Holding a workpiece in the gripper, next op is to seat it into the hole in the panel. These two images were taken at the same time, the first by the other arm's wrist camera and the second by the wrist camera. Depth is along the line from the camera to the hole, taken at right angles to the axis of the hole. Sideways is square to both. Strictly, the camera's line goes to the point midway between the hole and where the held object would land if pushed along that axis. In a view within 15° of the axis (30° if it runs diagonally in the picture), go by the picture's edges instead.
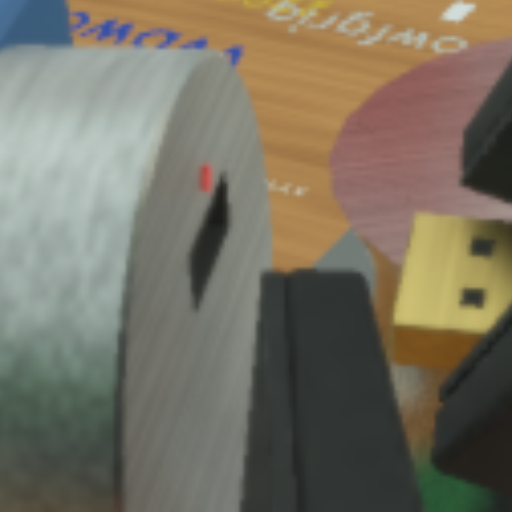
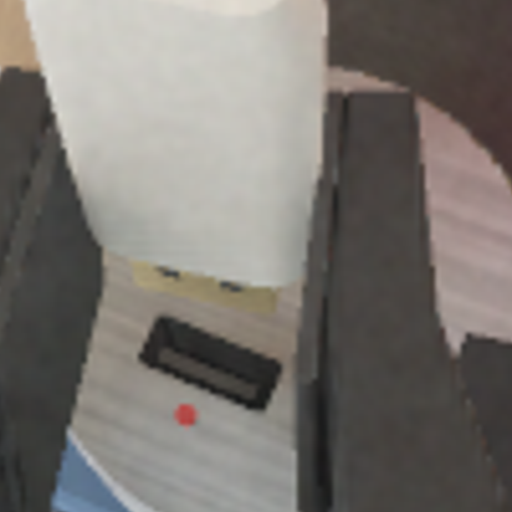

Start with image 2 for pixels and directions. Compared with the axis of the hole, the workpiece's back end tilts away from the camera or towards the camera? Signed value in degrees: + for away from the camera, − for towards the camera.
1

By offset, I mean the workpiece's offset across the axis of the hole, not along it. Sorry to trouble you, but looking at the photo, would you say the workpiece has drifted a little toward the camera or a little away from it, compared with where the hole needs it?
away

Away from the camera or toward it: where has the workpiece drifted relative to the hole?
Away from it

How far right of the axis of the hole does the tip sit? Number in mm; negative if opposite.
2.3

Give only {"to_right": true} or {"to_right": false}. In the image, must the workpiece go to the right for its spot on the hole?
{"to_right": false}

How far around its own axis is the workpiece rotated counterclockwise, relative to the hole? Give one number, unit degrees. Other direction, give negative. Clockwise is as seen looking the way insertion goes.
11

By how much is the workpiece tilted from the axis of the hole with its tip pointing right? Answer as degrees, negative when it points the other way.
-3

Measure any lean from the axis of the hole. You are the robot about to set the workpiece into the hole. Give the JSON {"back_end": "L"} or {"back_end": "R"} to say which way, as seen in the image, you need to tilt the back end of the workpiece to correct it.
{"back_end": "L"}

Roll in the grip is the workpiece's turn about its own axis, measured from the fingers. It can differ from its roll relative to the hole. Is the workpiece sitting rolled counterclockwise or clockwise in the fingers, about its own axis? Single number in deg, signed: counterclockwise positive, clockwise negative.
-8
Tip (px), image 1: [403, 286]
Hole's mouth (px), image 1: [210, 239]
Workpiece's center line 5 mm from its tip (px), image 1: [468, 292]
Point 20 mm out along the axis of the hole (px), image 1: [471, 249]
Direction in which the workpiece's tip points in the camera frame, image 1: [-0.98, -0.06, 0.20]
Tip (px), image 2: [210, 277]
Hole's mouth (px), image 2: [210, 363]
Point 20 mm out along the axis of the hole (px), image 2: [187, 298]
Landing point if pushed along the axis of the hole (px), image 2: [224, 326]
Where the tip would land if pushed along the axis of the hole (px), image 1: [215, 279]
